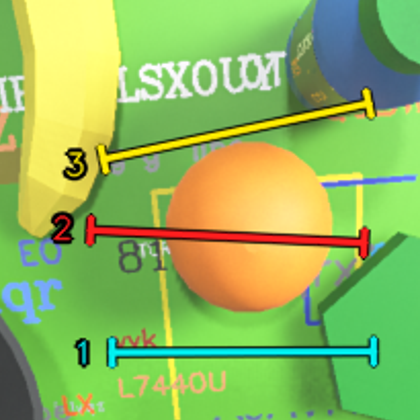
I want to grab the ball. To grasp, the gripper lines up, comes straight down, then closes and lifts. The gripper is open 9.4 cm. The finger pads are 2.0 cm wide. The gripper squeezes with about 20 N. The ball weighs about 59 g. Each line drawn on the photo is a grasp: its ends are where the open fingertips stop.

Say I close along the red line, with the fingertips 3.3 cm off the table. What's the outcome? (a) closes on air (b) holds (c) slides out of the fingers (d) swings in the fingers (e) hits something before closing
b
